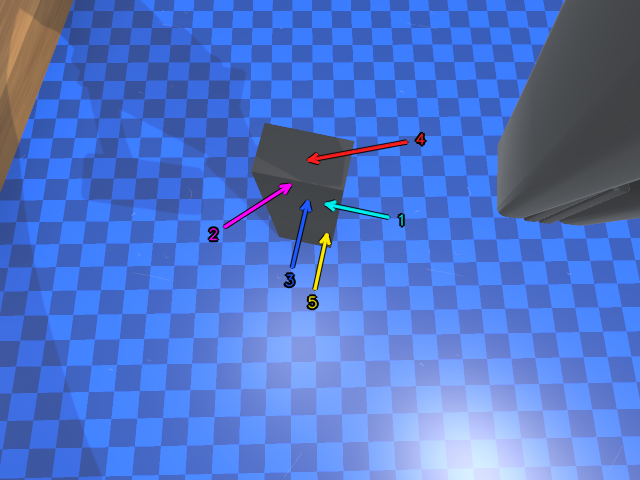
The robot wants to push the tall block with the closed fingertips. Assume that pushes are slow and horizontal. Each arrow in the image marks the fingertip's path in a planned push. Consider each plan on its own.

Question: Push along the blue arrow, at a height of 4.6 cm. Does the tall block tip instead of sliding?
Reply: Yes

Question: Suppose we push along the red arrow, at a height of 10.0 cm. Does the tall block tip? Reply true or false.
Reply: true
